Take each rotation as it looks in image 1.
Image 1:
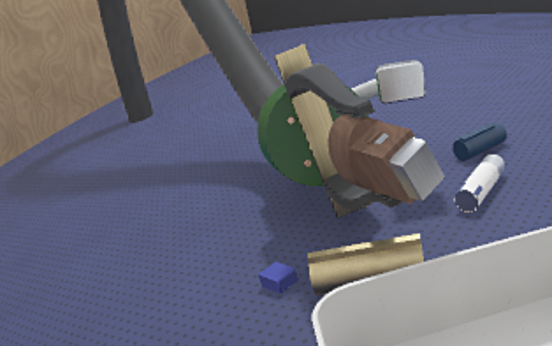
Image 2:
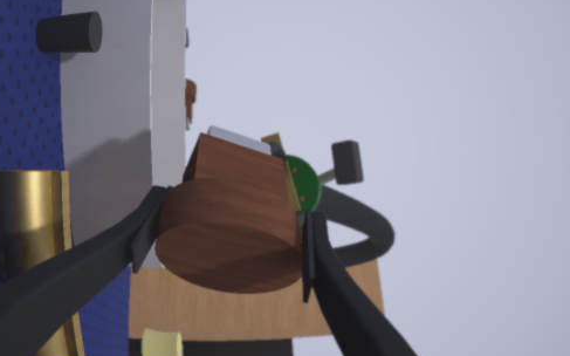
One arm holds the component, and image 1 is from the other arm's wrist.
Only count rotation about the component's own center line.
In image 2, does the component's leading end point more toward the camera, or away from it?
away
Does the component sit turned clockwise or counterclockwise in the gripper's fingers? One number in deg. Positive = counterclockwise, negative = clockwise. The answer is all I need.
18
